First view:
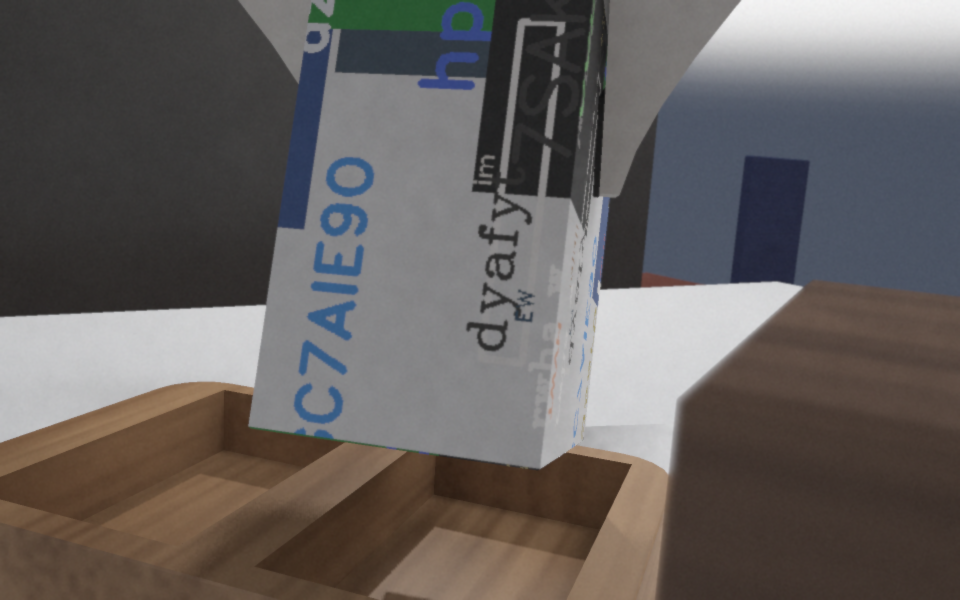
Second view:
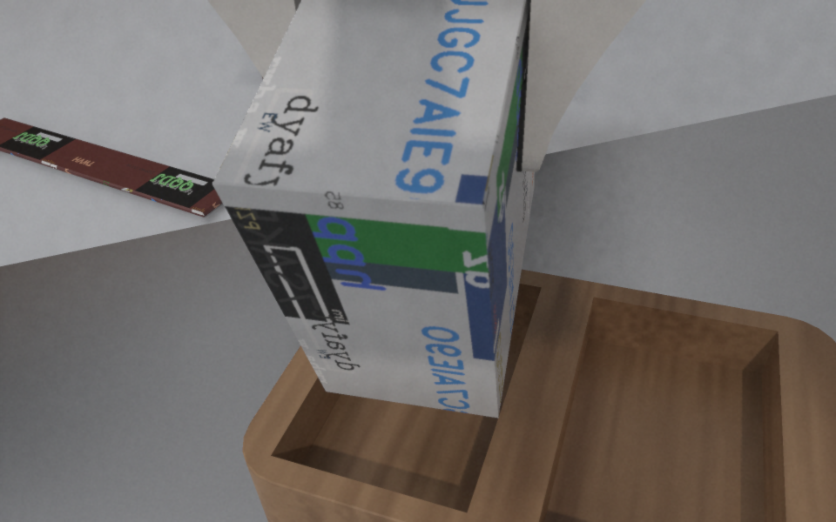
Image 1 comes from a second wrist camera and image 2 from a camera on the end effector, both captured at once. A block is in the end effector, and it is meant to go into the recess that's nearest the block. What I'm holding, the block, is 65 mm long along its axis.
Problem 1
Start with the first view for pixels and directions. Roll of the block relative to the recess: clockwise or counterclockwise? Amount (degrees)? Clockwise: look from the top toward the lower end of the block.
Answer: 6° counterclockwise

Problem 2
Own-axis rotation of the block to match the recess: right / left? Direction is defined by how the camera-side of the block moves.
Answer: Left
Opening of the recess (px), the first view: (476, 506)
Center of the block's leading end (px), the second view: (438, 282)
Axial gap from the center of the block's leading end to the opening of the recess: 15 mm

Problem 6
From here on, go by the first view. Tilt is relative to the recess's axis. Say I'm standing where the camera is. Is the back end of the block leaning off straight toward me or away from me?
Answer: Away

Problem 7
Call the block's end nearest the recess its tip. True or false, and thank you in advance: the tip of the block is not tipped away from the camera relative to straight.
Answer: True
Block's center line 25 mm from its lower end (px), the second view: (425, 211)
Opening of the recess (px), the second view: (420, 362)
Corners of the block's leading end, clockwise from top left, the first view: (248, 428), (398, 416), (583, 441), (539, 471)
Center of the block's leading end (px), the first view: (450, 436)
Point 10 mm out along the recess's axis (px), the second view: (417, 331)
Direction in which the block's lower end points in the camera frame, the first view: [-0.12, 0.99, -0.09]
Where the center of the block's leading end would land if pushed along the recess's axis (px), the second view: (441, 331)

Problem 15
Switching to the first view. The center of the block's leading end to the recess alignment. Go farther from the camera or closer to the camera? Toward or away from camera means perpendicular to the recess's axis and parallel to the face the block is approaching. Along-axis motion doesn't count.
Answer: Farther

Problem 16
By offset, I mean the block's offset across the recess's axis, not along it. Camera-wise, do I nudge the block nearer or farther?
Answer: farther

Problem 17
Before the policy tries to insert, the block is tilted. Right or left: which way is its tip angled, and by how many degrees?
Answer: Left, 3 degrees

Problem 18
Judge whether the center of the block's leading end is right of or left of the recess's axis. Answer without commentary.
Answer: Left
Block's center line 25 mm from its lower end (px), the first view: (470, 272)

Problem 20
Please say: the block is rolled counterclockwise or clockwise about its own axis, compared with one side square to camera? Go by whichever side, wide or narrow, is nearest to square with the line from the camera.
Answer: Clockwise
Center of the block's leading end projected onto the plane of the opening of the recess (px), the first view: (444, 531)
